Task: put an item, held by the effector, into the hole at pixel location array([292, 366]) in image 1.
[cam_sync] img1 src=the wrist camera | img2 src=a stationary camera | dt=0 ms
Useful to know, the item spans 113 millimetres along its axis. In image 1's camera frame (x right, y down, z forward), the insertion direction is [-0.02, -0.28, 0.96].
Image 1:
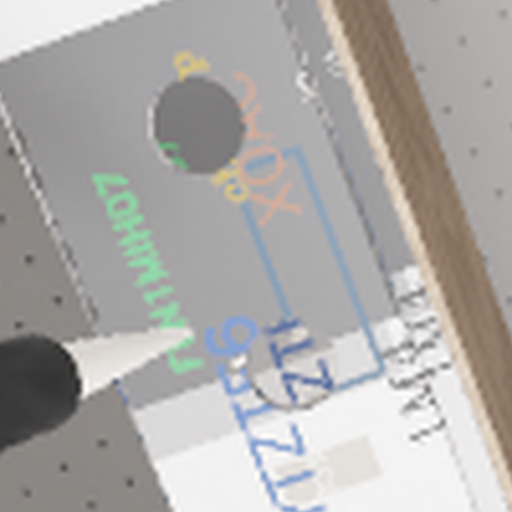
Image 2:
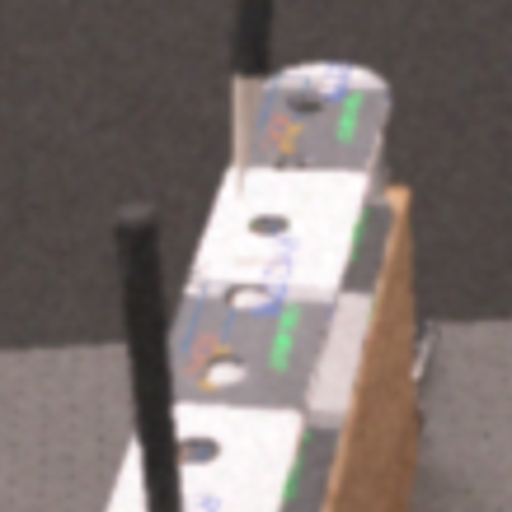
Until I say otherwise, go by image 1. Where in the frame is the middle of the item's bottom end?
(185, 331)
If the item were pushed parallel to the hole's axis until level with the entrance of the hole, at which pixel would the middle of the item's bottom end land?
(231, 275)
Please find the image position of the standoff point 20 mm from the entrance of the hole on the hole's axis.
(271, 405)
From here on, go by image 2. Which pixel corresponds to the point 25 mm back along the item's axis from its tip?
(245, 109)
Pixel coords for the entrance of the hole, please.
(246, 294)
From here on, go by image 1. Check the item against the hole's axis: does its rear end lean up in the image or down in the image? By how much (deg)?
Up, 4°
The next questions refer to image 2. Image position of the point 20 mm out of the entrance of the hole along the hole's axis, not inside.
(241, 219)
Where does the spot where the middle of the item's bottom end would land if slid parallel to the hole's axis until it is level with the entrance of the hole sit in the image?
(248, 325)
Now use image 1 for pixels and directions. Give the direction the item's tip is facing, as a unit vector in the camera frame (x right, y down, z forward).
[0.16, -0.20, 0.97]
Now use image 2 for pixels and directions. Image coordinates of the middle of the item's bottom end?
(239, 199)
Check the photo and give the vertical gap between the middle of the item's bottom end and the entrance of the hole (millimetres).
33.1 mm
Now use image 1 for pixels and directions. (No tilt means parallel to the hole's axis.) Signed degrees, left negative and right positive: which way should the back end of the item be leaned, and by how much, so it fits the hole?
+10°
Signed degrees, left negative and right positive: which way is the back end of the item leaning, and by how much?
-10°
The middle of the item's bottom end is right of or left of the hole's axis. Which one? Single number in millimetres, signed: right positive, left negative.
-6.5
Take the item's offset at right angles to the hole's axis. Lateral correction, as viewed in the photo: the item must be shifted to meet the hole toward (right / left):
Right
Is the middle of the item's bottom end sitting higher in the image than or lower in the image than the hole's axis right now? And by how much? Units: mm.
Higher, 10.6 mm
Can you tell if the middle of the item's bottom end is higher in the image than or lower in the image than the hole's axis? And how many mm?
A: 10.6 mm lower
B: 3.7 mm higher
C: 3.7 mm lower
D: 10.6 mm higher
D
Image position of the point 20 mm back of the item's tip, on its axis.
(110, 357)
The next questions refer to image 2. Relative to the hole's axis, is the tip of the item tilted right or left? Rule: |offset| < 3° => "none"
Left
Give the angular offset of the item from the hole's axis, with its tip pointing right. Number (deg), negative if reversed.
-6
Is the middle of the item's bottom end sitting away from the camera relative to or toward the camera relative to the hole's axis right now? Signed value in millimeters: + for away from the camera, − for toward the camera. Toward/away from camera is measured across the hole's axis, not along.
-12.5
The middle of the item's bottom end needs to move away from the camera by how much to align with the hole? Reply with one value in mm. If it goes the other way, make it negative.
+12.5
